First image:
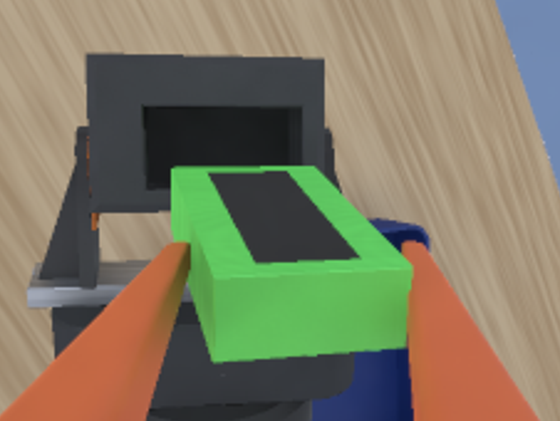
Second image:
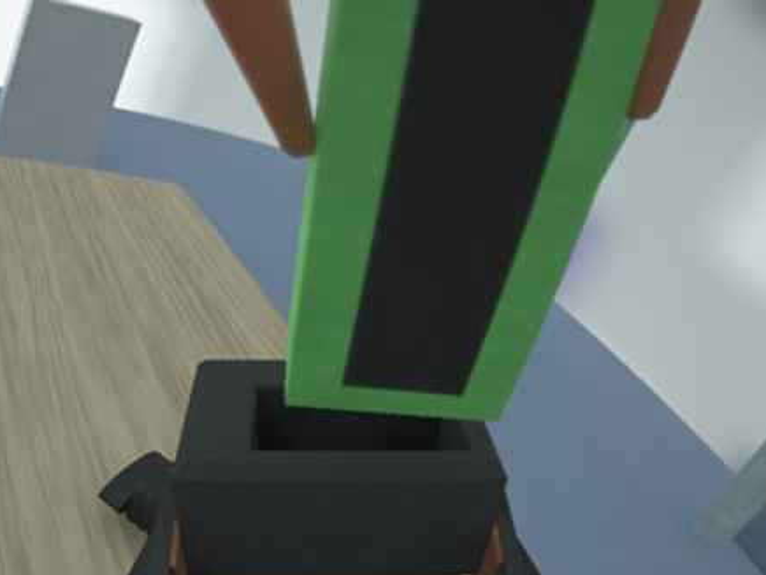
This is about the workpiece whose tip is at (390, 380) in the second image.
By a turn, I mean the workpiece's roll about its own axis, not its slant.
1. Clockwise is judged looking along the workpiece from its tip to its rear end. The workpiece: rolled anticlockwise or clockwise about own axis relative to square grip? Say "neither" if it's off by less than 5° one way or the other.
neither
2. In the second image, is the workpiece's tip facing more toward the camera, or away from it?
away
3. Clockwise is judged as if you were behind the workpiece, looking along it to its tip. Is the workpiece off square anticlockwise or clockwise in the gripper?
clockwise
